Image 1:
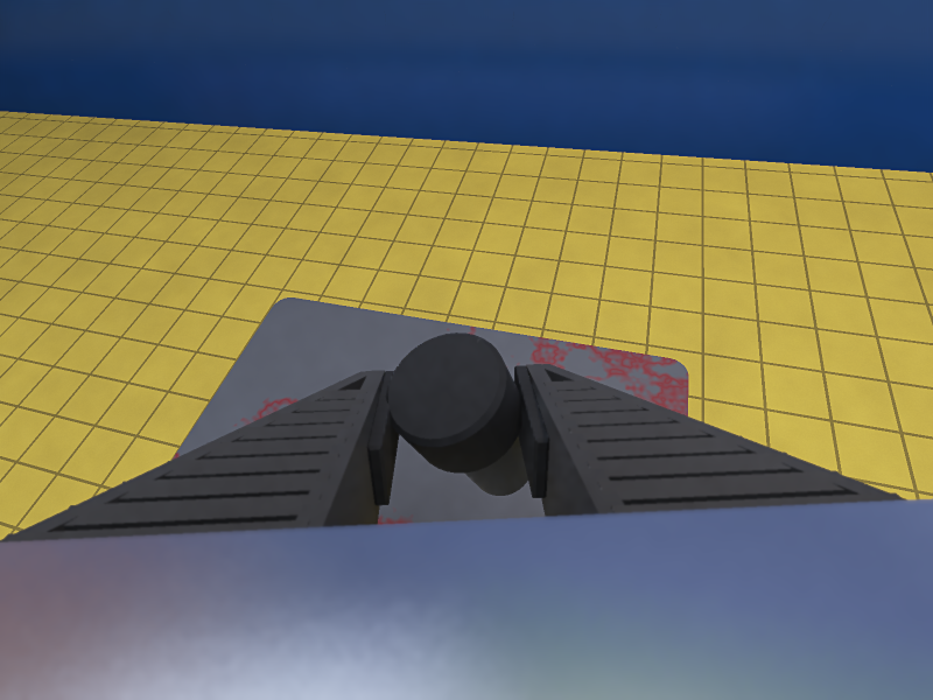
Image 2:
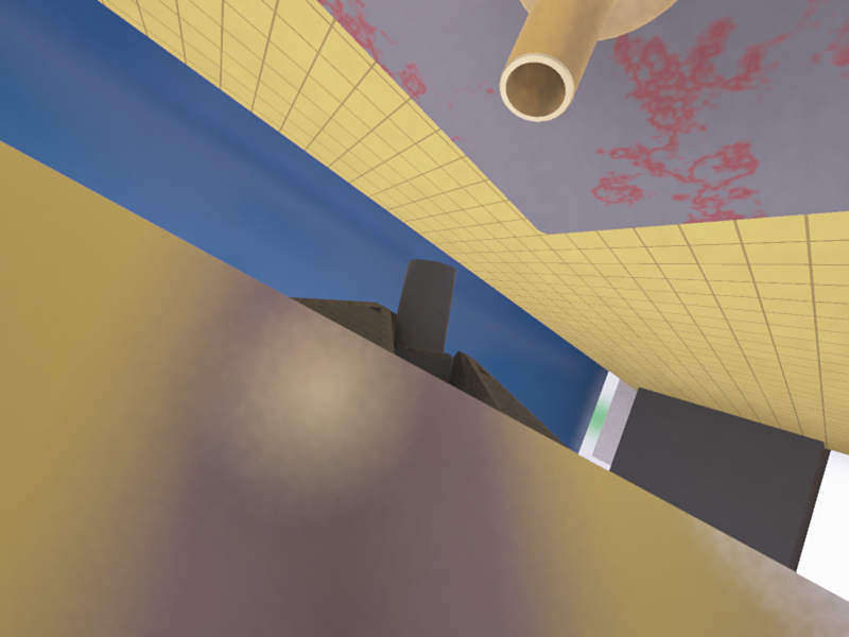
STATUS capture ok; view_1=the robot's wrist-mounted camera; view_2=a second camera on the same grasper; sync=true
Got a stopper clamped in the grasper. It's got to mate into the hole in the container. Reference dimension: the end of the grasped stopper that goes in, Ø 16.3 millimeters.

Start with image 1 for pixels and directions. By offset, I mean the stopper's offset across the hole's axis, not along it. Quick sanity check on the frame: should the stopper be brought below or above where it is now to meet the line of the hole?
Below
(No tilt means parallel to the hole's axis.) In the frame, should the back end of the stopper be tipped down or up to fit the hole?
up
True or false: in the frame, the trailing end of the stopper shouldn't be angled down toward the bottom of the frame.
True
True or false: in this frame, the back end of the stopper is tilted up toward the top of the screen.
False
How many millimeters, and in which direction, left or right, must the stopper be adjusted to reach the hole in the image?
1.9 mm, left
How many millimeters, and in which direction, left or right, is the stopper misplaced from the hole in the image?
1.9 mm, right
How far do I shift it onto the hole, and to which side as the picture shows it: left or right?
1.9 mm to the left
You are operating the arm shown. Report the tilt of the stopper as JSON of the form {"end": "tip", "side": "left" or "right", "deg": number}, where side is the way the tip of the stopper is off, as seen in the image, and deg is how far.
{"end": "tip", "side": "right", "deg": 13}
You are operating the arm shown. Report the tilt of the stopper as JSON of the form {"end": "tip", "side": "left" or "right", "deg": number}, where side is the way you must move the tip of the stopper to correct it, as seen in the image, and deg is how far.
{"end": "tip", "side": "left", "deg": 13}
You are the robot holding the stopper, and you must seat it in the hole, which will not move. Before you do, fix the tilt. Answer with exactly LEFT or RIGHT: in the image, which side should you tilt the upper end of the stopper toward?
RIGHT
